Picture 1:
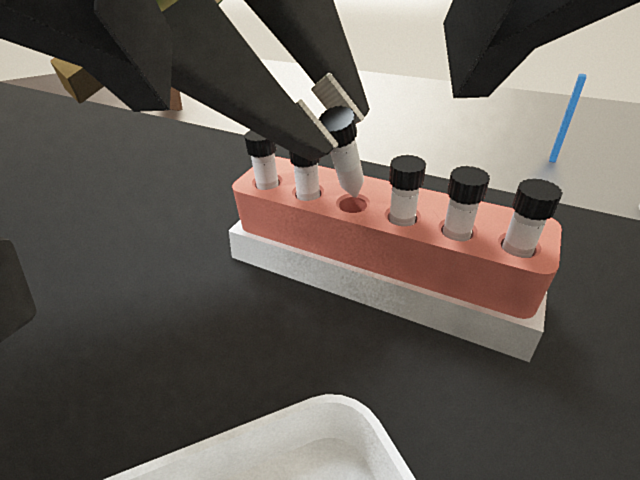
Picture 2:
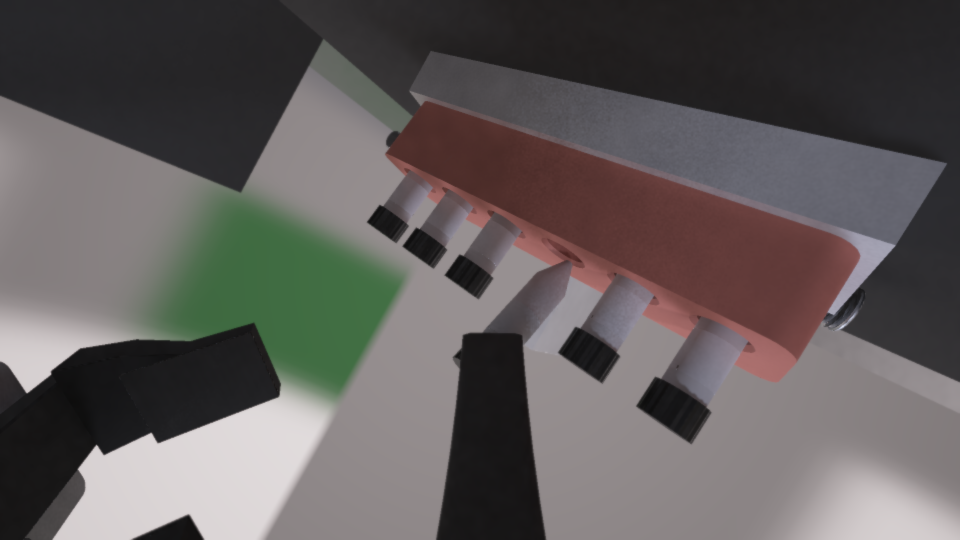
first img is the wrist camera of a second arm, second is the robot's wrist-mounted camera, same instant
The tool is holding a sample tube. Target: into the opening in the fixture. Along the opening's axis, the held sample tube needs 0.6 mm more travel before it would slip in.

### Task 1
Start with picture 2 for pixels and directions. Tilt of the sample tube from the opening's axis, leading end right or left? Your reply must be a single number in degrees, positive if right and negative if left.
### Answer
+6
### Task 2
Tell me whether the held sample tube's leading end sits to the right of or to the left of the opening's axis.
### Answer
right
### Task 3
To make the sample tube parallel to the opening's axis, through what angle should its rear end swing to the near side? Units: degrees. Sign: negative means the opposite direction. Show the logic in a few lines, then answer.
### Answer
If it were straight, the sample tube would be seen about 78° from end-on
It's seen about 60° from end-on
Its rear end leans 78 - 60 = 18° to the near side, so its leading end points to the far side
=> -18
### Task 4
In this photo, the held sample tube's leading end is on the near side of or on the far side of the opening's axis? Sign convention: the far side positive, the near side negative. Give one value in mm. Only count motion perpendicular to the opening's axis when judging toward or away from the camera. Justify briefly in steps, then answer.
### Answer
Picture 2: leading end at (568, 263), opening at (562, 253)
Picture 1: leading end at (355, 195), opening at (352, 202)
Let g be the gap along the axis, d the offset away from picture 2's camera, and s the offset to the right in picture 2
s ≈ 3.1 mm
In picture 2 it looks 1.4 mm out along the axis: 0.97 g + 0.23 d = 1.4
In picture 1 it looks 1.0 mm across the axis (right is positive): 0.77 d - 0.64 s = 1.0
Solving: g = 0.5 mm, d = 3.9 mm
=> +3.9
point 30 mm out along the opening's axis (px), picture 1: (353, 138)
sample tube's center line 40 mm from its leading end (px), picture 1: (337, 124)
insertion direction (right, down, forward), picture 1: [0.05, 0.76, 0.64]
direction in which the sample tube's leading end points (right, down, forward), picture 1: [0.23, 0.55, 0.81]
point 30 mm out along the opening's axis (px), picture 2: (502, 341)
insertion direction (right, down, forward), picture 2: [0.57, -0.81, 0.08]
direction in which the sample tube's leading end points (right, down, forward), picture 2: [0.65, -0.67, 0.37]
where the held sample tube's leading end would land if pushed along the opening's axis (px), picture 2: (570, 261)
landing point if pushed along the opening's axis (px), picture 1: (355, 196)
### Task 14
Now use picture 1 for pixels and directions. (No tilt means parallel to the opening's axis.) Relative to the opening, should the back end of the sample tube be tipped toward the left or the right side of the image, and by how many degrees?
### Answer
Toward the right side, 10 degrees
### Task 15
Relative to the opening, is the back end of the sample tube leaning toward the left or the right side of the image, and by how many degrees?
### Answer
Toward the left side, 10 degrees
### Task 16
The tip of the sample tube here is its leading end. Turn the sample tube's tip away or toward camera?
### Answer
toward
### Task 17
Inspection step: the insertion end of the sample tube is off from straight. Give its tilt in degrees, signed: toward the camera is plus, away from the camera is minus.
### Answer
-16°
